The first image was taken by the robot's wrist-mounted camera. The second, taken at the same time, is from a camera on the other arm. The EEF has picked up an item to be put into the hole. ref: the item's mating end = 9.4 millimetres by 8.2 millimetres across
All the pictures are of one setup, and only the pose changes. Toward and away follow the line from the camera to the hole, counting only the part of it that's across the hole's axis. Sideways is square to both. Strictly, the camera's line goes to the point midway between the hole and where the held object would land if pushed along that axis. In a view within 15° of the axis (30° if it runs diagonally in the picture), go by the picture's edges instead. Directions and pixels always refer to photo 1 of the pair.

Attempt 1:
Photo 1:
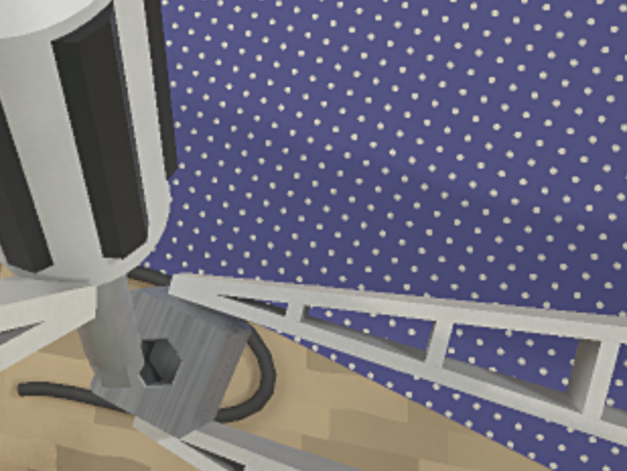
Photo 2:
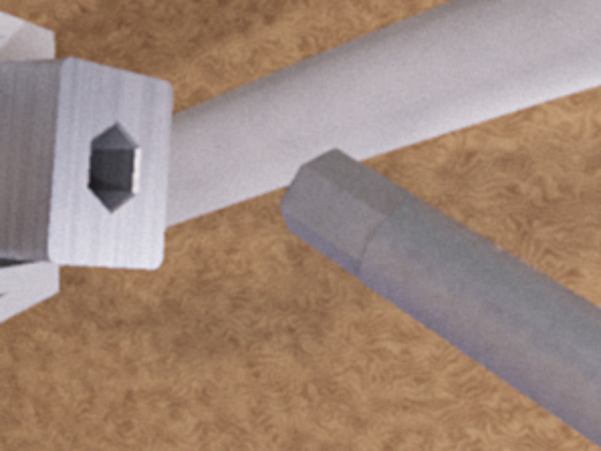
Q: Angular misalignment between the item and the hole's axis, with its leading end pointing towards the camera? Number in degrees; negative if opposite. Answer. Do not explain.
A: -20

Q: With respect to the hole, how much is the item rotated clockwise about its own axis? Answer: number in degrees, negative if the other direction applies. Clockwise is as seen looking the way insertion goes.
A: 0

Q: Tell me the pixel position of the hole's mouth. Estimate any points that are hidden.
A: x=156, y=362

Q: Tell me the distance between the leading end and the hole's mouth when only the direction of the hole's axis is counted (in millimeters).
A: 22.9

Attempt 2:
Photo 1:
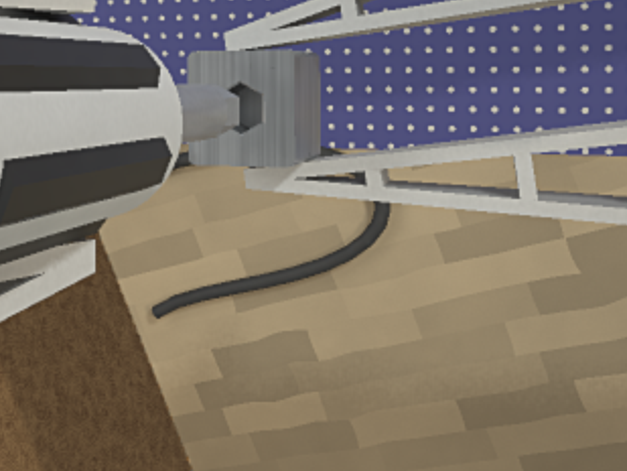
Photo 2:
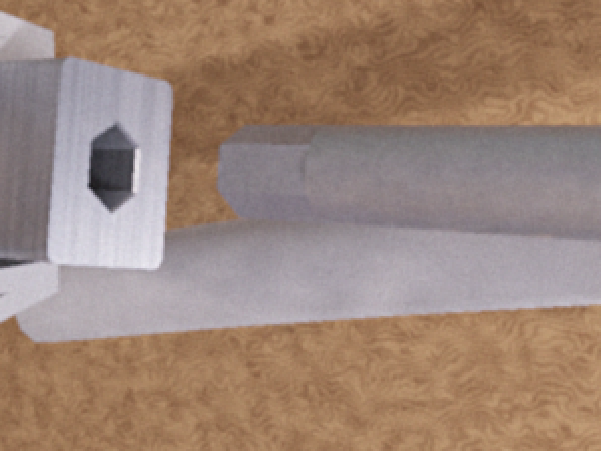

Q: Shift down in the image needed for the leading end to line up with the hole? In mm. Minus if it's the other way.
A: 0.0

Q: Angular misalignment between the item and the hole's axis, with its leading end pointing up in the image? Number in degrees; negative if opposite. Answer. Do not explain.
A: 0

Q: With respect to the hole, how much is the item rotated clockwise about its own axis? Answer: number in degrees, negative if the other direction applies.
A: 0

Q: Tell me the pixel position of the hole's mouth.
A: x=240, y=108

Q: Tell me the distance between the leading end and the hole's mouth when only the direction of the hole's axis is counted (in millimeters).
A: 15.5
